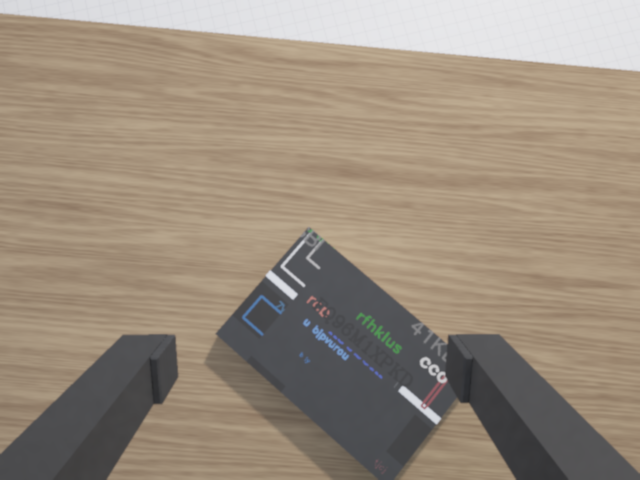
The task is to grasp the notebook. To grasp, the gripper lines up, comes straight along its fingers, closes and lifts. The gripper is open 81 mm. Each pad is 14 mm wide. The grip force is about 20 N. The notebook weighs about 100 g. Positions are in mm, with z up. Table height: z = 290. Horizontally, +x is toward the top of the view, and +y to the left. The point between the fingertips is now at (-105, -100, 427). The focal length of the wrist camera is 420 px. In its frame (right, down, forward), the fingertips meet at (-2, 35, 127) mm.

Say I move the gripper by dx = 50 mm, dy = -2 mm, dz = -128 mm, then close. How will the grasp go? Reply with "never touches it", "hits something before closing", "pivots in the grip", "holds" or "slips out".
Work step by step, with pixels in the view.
Open fingertips: (251, 243) and (381, 243)
Their height above the table: 9 mm
Way in: clear.
The fingers overlap it by 5 mm from their tips.
They meet a corner or a slope.
That's too steep for friction to hold.
Answer: slips out

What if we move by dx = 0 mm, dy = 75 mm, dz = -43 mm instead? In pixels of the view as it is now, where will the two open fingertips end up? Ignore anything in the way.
(22, 341) and (226, 341)

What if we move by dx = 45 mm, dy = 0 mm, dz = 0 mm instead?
(184, 208) and (440, 209)

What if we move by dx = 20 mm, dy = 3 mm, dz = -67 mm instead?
(218, 291) and (392, 291)

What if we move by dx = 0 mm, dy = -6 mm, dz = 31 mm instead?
(160, 373) and (511, 372)
